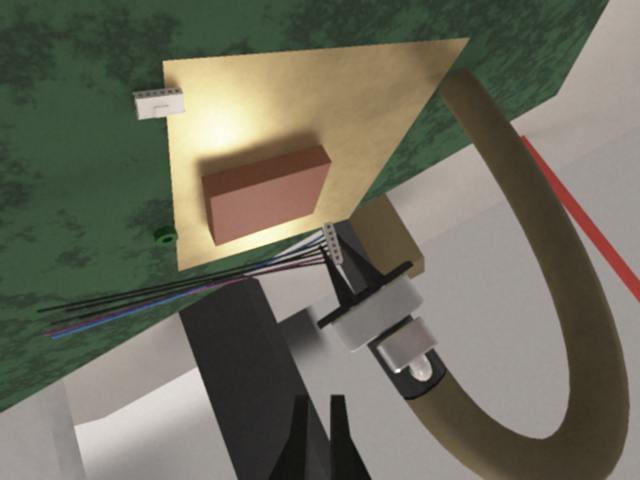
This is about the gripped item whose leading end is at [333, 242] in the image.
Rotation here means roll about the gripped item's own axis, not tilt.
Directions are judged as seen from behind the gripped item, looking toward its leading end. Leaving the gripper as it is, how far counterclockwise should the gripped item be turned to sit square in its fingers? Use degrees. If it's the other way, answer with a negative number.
-19

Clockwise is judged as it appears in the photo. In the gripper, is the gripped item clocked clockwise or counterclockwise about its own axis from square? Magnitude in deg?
clockwise, 19 degrees

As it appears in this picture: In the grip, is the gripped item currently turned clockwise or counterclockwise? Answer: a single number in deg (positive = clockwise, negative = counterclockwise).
+19
